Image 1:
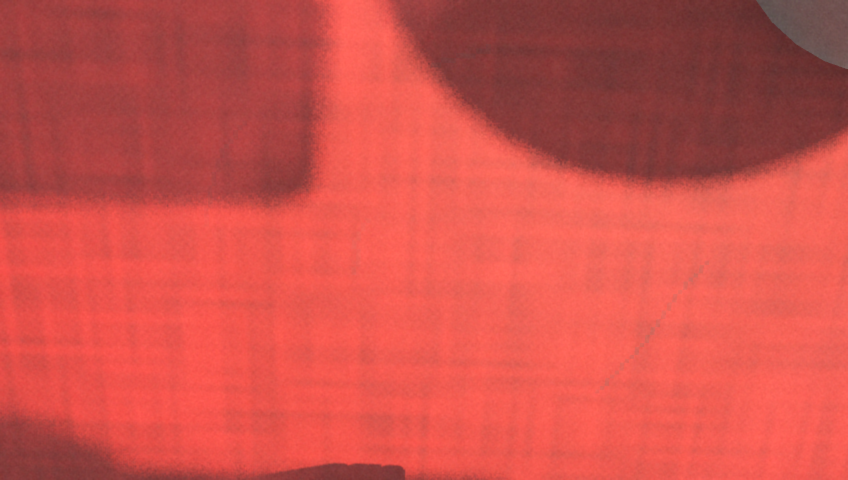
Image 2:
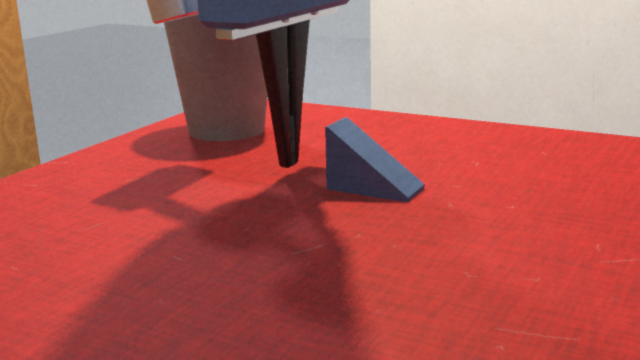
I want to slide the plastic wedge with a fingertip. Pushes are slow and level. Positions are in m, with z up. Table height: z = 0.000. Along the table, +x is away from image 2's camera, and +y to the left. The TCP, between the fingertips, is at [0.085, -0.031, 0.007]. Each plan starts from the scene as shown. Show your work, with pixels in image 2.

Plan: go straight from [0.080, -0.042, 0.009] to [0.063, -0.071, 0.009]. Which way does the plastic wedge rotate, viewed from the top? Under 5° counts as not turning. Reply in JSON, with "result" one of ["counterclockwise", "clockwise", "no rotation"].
Center of mass: [363, 166]
Path: [305, 165] to [352, 172]
The line of the push goes through the center of mass.
That leaves almost no lever to turn it.
Answer: {"result": "no rotation"}

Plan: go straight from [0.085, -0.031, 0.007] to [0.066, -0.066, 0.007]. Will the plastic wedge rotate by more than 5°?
Center of mass: [363, 166]
Path: [288, 164] to [344, 173]
The line of the push goes through the center of mass.
That leaves almost no lever to turn it.
Answer: No.

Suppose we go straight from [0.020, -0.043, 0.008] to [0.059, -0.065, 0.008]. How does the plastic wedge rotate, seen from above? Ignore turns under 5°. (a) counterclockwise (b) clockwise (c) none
Center of mass: [363, 166]
Path: [304, 199] to [341, 176]
Looking along the push, its line passes 0.011 m left of the center of mass.
Pushing on the left turns it clockwise.
Answer: b
